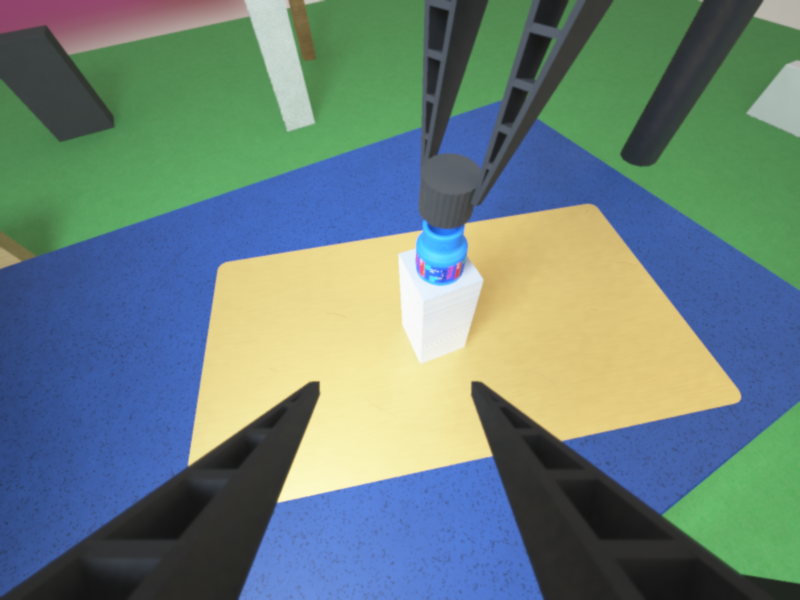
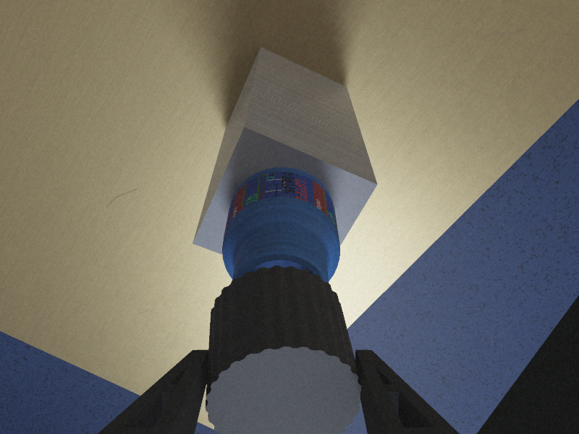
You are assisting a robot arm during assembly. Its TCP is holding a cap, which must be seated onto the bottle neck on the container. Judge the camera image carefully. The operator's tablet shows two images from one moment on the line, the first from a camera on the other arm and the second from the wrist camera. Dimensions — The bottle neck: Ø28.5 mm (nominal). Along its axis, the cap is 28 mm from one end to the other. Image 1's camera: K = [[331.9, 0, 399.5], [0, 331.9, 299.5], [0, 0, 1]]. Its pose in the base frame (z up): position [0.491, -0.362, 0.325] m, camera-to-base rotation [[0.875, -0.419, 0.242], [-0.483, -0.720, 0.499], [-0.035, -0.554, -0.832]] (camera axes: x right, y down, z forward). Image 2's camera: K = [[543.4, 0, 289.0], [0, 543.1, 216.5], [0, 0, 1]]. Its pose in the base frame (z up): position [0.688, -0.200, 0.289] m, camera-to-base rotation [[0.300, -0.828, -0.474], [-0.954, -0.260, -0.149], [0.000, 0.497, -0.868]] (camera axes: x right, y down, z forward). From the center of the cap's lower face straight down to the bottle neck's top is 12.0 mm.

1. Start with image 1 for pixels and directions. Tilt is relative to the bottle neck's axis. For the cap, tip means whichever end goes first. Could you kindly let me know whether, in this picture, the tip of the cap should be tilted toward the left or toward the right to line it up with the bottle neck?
The tip should be tilted toward the right.
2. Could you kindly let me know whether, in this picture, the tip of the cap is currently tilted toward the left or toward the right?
The tip is tilted toward the left.
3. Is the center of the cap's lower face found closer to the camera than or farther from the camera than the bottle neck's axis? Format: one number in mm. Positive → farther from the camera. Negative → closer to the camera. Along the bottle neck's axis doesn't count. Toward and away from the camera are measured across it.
1.2
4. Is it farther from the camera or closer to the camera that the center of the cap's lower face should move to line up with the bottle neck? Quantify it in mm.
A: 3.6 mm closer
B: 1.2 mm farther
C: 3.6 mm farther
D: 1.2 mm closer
D
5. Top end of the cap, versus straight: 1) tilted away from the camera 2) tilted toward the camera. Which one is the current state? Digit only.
2
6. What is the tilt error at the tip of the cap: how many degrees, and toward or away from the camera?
4° away from the camera
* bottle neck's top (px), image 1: (444, 223)
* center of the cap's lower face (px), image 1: (445, 208)
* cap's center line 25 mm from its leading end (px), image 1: (450, 177)
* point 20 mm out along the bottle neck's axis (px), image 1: (446, 200)
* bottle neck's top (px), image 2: (280, 293)
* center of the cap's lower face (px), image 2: (276, 318)
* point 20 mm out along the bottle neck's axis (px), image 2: (279, 341)
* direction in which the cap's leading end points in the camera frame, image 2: [-0.09, -0.52, 0.85]
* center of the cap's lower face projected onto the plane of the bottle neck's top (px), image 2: (277, 291)
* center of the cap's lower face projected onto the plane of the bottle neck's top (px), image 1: (443, 222)
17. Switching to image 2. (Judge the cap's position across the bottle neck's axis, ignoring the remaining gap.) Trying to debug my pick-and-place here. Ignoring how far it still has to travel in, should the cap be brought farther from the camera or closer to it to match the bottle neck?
Farther
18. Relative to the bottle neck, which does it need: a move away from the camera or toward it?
away
